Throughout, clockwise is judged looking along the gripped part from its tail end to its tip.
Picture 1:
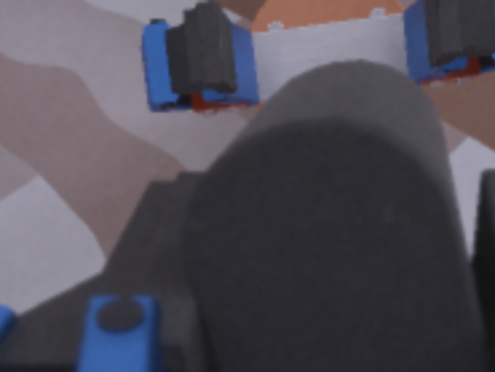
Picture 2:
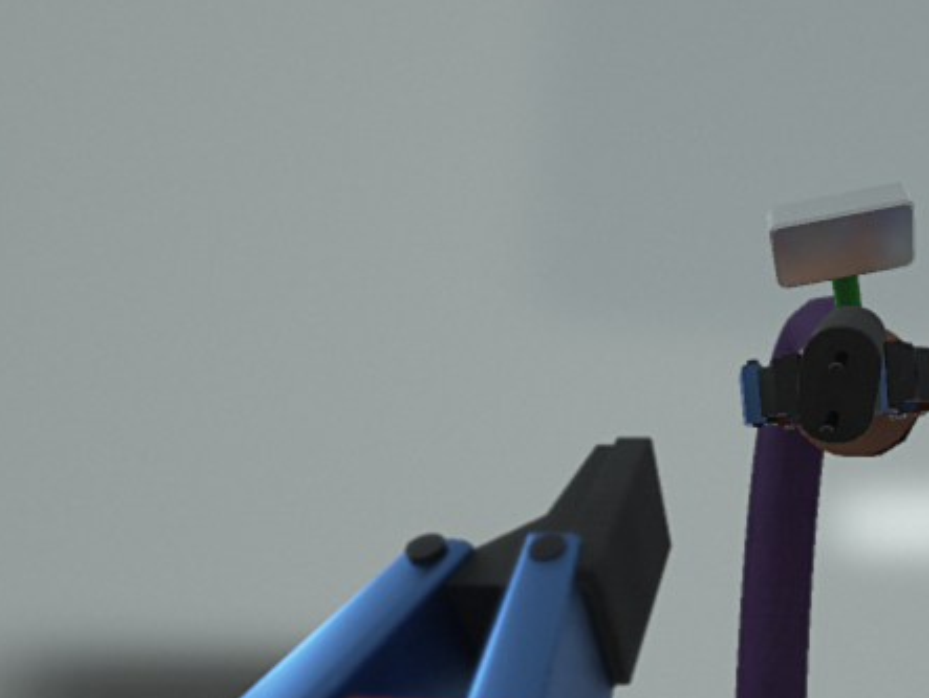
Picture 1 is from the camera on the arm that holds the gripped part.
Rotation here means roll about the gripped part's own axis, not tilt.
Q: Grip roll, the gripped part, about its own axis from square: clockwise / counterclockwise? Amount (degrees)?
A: counterclockwise, 13.7 deg

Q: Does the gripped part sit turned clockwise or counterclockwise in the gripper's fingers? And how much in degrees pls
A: counterclockwise, 13.7 deg
